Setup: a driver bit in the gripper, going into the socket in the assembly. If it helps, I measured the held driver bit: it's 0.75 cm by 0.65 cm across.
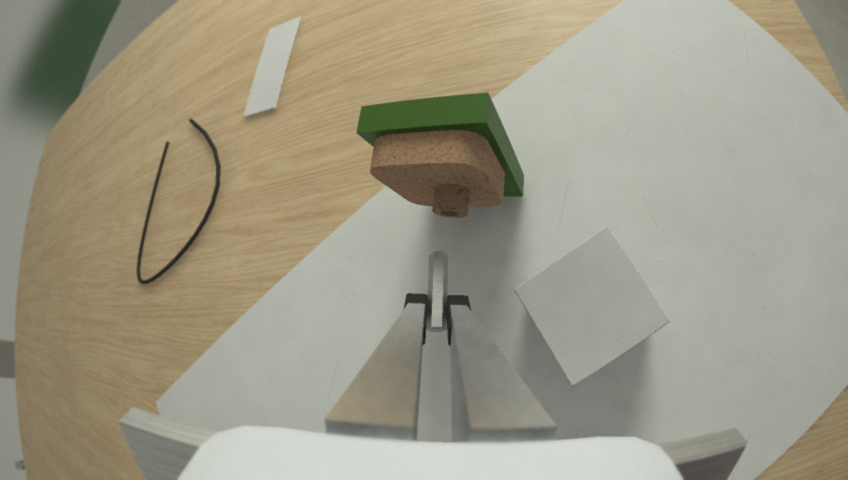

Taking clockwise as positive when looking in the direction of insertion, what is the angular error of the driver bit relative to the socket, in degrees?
21°

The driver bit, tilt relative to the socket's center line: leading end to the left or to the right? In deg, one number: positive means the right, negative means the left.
-4

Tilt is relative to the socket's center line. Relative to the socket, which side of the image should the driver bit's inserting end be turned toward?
Right

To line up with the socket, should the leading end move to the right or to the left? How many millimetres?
right, 2.6 mm

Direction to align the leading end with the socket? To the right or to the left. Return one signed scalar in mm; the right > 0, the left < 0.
+2.6

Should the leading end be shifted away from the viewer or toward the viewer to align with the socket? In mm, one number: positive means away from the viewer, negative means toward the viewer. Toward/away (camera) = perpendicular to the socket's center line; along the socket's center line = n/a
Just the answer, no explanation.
-2.7

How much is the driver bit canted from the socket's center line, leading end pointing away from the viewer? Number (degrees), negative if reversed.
+17

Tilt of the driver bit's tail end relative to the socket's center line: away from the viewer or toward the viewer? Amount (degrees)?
toward, 17°
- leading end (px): [438, 254]
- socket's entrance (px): [449, 213]
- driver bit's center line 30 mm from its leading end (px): [436, 329]
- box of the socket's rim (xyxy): [440, 211, 459, 216]
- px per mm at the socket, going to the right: 2.5
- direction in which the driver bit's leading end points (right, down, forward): [0.04, -0.89, 0.45]
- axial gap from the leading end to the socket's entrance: 16.2 mm
